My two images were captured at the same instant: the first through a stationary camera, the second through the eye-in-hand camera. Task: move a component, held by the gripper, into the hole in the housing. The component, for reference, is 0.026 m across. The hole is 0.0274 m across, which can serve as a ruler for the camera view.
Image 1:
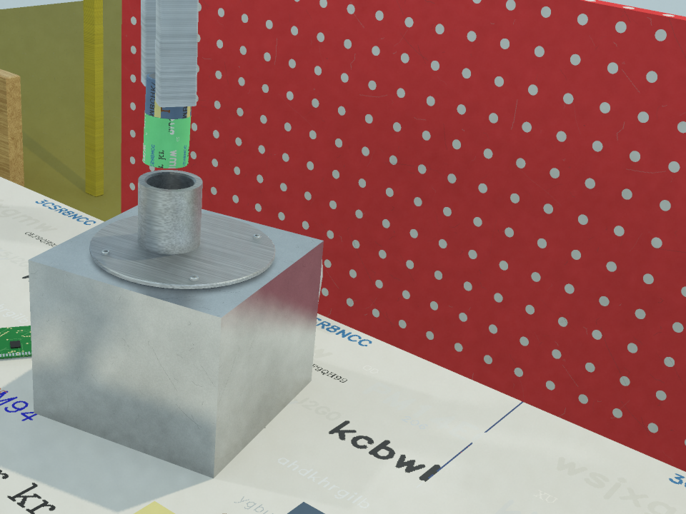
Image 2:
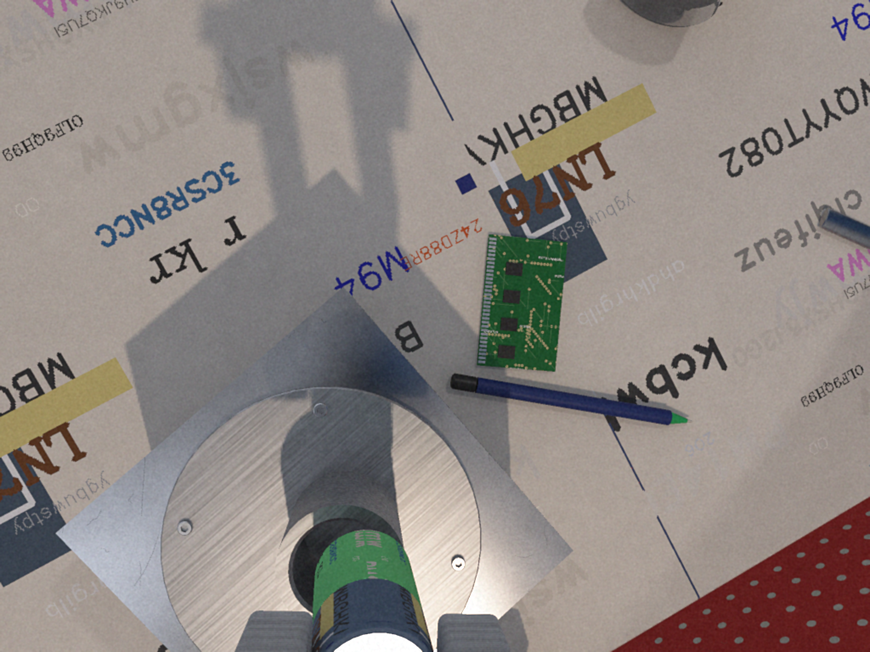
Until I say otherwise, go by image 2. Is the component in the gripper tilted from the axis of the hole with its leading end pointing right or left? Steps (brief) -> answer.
Leading end at [363, 576]
30 mm back along its center line: [369, 636]
If it were straight, that would be at [363, 630]
The difference has a component of 6.4 px right
At about 4.48 px/mm, that's 6.4 / 4.48 = 1.4 mm
Its tail end leans asin(1.4 / 30) = 3° that way, so its leading end points left
Answer: Left

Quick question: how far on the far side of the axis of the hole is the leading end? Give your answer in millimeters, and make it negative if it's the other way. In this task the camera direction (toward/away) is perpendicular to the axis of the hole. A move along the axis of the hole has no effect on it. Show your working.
Image 2: leading end at [363, 576], hole at [341, 569]
Image 1: leading end at [165, 162], hole at [170, 180]
Let g be the gap along the axis, d the offset away from image 2's camera, and s the offset to the right in image 2
s ≈ 6.2 mm
In image 2 it looks 1.5 mm out along the axis: 0.37 g + 0.93 d - 0.04 s = 1.5
In image 1 it looks 10.2 mm out along the axis: 0.94 g + 0.08 d + 0.33 s = 10.2
Solving: g = 8.8 mm, d = -1.6 mm
Answer: -1.6

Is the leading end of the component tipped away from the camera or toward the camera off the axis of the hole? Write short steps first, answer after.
If it were straight, the component would be seen about 22° from end-on
It's seen about 25° from end-on
Its tail end leans 25 - 22 = 3° away from the camera, so its leading end points toward the camera
Answer: Toward

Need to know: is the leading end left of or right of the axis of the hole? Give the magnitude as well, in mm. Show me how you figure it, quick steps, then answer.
Leading end at [363, 576], hole at [341, 569]
Gap along the axis ≈ 8.8 mm
Pushed straight in, it lands at [363, 563]
Its miss has a component of 22.2 px right
Scale that way ≈ 3.56 px/mm
Offset = 22.2 / 3.56 = 6.2 mm
Answer: Right, 6.2 mm
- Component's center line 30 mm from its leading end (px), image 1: [168, 111]
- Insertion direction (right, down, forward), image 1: [-0.09, 0.91, 0.40]
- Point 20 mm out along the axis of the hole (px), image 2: [338, 600]
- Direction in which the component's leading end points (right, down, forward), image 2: [-0.15, -0.07, 0.99]
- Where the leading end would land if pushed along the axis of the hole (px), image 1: [165, 177]

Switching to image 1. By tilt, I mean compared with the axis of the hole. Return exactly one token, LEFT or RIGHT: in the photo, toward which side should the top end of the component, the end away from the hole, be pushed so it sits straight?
LEFT

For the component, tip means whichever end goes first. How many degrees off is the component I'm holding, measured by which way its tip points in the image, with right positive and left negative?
-2°
